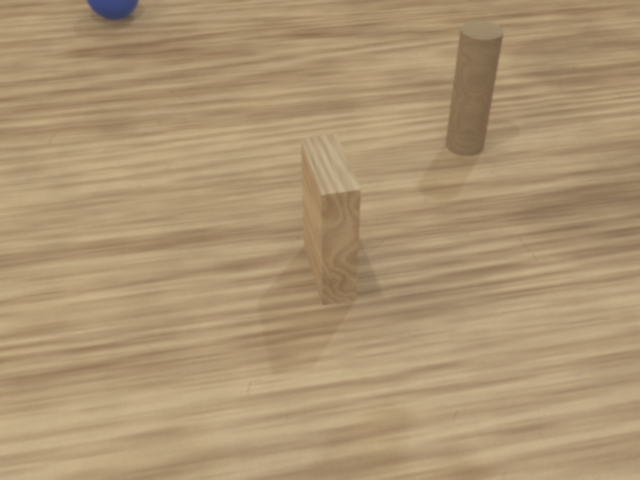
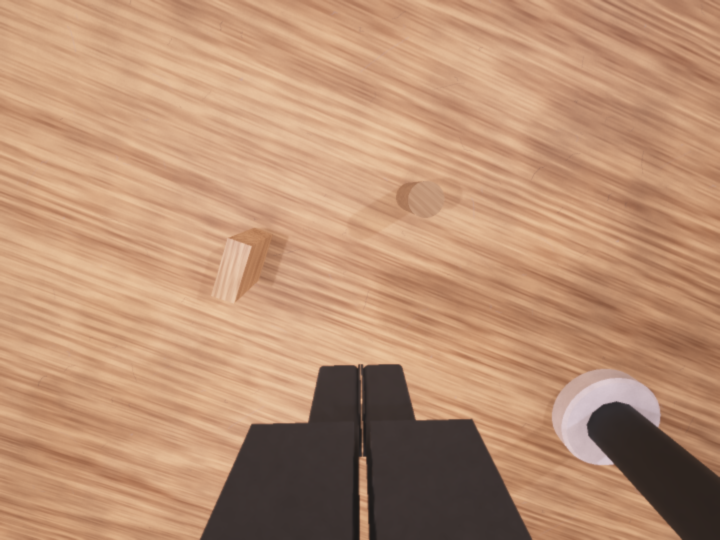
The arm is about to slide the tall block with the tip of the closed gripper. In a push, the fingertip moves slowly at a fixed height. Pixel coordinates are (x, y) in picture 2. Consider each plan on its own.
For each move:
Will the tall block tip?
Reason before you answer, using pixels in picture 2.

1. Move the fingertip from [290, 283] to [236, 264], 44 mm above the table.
Center of mass: [245, 262]
The push is 44 mm up, and the edge of the base is 8 mm past the center of mass.
Tipping takes table friction over about 0.2, and most tables have more.
Answer: Yes

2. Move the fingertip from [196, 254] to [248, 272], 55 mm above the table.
Center of mass: [245, 262]
The push is 55 mm up, and the edge of the base is 8 mm past the center of mass.
Tipping takes table friction over about 0.1, and most tables have more.
Answer: Yes
